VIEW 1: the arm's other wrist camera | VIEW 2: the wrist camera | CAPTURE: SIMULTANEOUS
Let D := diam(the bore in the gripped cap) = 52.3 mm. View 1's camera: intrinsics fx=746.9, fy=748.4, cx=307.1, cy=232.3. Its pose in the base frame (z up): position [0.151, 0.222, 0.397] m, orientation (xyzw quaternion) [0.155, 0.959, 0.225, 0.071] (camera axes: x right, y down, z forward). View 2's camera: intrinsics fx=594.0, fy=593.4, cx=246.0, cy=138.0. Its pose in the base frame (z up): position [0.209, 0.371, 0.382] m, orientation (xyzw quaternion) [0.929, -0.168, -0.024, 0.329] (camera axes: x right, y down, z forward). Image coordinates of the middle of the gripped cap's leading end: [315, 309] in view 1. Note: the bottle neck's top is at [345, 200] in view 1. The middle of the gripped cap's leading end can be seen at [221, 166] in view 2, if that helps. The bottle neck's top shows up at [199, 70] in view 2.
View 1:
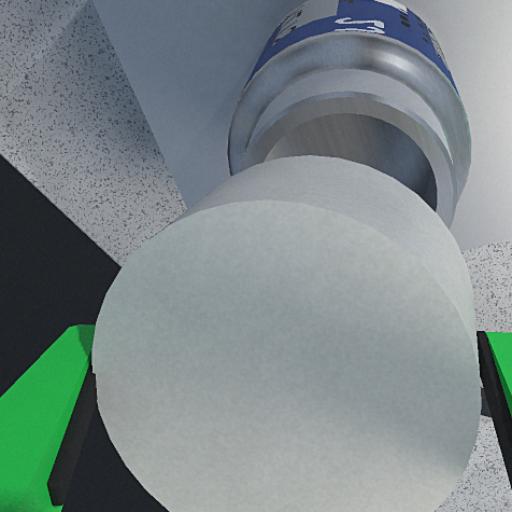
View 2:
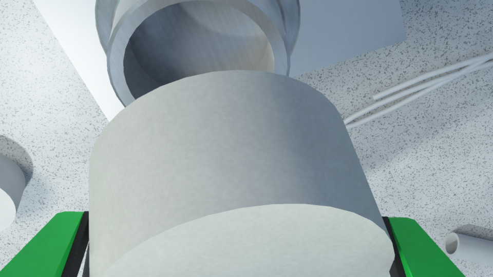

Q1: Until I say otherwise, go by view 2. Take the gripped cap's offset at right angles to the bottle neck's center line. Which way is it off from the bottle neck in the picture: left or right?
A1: Right
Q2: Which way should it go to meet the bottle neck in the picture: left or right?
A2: Left
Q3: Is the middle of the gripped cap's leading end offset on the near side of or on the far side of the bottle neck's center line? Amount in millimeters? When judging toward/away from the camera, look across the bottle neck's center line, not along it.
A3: near side, 2.0 mm
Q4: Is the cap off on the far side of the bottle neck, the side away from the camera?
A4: No
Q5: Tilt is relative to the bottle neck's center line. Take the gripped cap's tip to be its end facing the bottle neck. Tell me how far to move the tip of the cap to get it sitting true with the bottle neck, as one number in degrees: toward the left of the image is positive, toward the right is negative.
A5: -7°
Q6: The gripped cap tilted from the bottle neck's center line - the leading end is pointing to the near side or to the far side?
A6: near side
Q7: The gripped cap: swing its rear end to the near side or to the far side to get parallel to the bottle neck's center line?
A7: near side
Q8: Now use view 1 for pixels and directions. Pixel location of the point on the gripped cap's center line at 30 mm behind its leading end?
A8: [279, 389]
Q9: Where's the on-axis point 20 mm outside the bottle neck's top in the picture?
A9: [343, 240]
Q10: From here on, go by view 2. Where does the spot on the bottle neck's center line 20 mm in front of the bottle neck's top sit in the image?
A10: [200, 112]
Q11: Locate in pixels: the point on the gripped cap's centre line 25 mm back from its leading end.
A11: [241, 265]
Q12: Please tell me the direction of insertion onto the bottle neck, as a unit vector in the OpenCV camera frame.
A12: [-0.07, -0.62, 0.78]
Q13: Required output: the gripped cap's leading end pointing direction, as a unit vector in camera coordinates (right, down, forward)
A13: [-0.18, -0.74, 0.65]
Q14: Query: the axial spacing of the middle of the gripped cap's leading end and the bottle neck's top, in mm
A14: 43.4 mm
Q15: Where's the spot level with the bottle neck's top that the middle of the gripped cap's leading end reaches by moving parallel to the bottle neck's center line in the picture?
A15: [216, 63]
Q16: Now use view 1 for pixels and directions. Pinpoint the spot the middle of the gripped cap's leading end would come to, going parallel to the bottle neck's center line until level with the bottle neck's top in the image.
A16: [325, 207]
